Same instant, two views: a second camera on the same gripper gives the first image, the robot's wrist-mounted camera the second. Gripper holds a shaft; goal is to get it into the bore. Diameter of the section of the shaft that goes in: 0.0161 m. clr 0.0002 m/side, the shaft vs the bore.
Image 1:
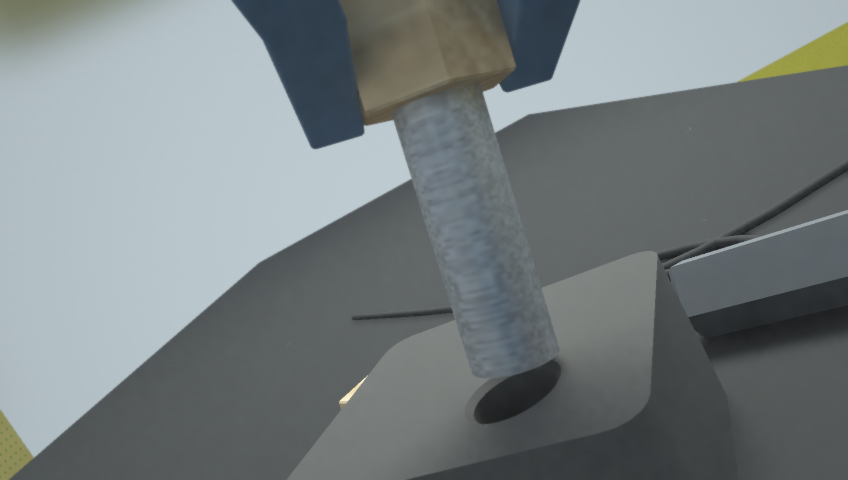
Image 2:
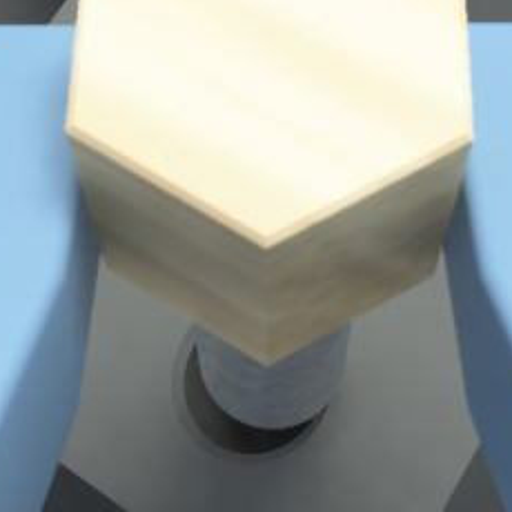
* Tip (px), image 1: [515, 359]
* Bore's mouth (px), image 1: [511, 389]
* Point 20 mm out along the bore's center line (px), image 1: [458, 293]
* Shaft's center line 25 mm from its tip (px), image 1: [474, 225]
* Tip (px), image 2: [272, 354]
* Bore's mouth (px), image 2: [251, 376]
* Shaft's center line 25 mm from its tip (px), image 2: [272, 279]
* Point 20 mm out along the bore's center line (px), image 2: [206, 335]
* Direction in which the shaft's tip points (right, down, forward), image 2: [0.01, 0.52, 0.86]
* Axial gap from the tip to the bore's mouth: 3.9 mm
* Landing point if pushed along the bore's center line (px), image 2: [279, 361]
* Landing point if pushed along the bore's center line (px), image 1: [524, 377]
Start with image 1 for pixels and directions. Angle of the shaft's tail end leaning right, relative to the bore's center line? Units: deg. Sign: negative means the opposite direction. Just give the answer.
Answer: 12
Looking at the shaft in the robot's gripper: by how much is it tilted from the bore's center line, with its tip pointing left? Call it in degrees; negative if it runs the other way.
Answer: 12
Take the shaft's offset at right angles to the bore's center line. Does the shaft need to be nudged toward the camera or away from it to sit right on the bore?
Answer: Toward it
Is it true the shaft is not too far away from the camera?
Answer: No
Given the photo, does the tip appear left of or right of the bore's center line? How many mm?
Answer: 3.1 mm right
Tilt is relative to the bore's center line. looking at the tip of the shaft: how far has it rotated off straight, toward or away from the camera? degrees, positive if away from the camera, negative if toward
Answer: -5°
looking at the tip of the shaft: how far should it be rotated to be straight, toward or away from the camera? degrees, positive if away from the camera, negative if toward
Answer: +5°
